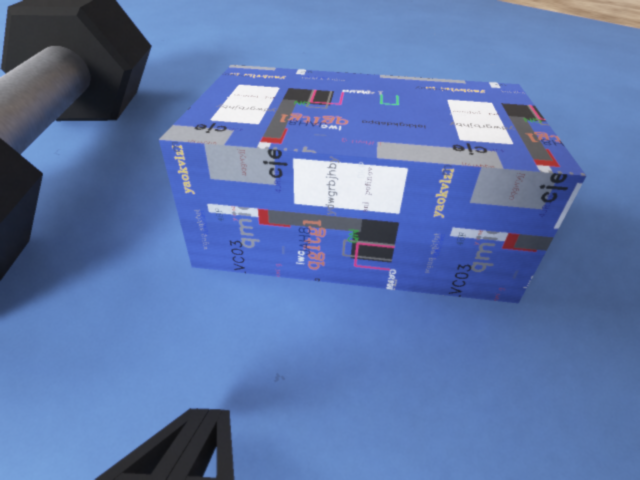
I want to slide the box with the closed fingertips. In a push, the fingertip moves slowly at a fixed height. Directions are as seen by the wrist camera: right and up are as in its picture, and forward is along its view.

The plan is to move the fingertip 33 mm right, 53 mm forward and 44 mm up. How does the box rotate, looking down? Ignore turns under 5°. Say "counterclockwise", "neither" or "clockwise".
neither

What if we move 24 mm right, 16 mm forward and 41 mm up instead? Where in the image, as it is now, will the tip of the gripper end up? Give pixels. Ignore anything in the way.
(312, 243)

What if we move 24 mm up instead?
(209, 318)
